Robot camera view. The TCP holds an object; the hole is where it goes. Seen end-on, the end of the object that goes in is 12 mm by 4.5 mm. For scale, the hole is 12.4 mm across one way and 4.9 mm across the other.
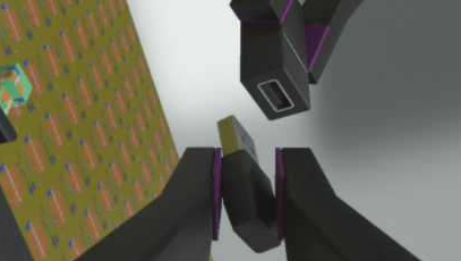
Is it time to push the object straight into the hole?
No. Tilt the object's rear end 10 degrees to the left and 5 degrees away from the viewer, pivoting on its tip. Move the object 10.6 mm to the right and 11.6 mm away from the viewer. Then push it straight in.
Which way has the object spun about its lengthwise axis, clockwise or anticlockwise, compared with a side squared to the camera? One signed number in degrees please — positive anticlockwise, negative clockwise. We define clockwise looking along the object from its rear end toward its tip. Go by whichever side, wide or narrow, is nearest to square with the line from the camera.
18
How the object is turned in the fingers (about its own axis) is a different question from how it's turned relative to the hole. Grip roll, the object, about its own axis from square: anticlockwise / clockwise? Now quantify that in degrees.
anticlockwise, 25 degrees
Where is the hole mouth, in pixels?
(276,95)
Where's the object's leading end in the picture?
(235,131)
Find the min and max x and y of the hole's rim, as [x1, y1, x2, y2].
[258, 80, 292, 110]
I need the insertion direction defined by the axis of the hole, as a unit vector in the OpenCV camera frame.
[0.01, -0.77, 0.64]
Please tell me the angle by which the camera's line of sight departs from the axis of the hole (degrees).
51 degrees
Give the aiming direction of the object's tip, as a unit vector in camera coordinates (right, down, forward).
[-0.16, -0.70, 0.69]
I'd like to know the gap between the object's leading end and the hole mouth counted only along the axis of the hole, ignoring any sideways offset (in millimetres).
20.3 mm
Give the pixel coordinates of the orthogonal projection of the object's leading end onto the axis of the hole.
(278,157)
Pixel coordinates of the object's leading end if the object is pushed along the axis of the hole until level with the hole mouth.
(236,68)
